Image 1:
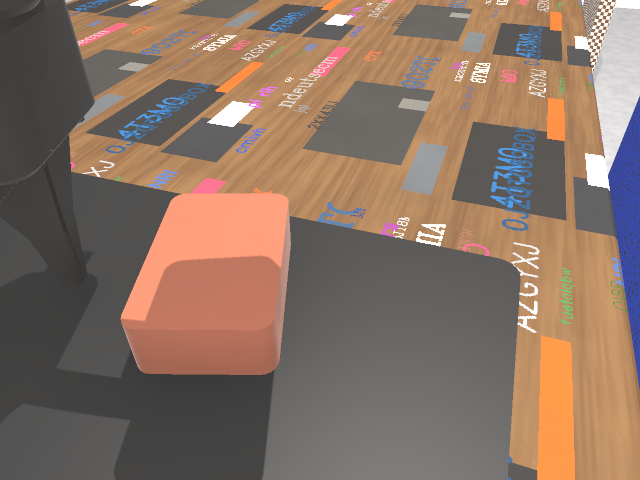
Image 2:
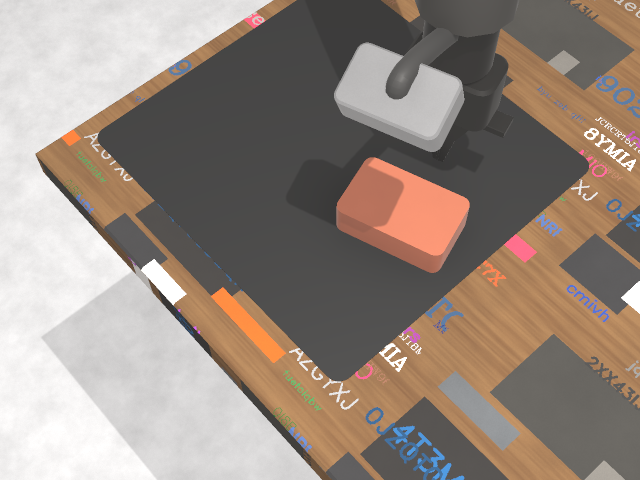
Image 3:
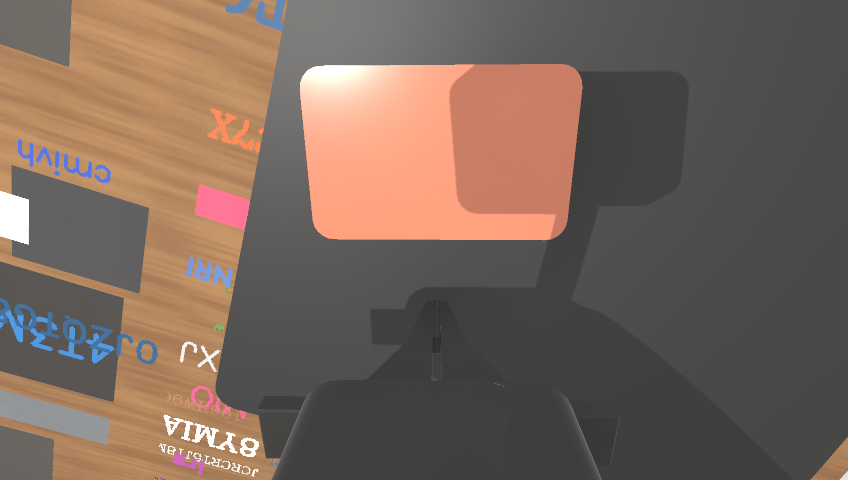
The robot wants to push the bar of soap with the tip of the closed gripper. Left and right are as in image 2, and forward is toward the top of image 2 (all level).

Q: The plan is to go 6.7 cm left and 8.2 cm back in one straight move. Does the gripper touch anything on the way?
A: Yes.
